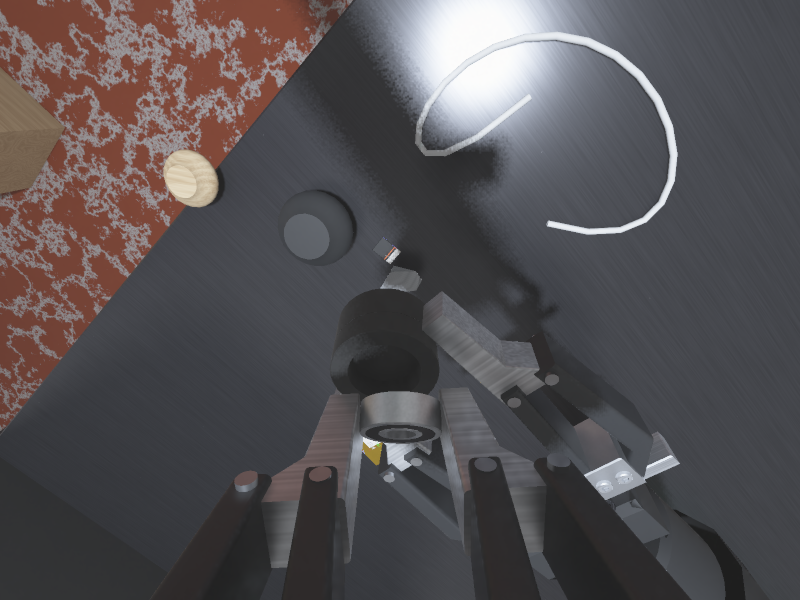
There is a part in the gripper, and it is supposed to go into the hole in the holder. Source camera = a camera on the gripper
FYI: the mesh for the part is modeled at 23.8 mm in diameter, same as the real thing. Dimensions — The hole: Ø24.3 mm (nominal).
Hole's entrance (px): (384, 373)
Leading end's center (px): (400, 404)
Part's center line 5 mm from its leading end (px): (400, 421)
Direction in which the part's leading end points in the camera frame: [0.02, -0.85, 0.53]
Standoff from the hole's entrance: 14.4 mm
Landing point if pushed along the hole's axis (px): (400, 371)
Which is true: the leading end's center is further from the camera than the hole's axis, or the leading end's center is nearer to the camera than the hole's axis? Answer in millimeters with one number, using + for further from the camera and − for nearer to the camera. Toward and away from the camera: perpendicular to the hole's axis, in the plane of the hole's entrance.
-1.1
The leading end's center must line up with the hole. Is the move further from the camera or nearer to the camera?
Further
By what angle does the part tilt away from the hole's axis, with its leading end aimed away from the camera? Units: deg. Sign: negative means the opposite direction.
-24
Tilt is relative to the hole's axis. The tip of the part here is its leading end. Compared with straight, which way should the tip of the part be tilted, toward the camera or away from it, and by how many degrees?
Away from the camera, 24°
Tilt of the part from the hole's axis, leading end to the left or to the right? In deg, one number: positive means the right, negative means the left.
1
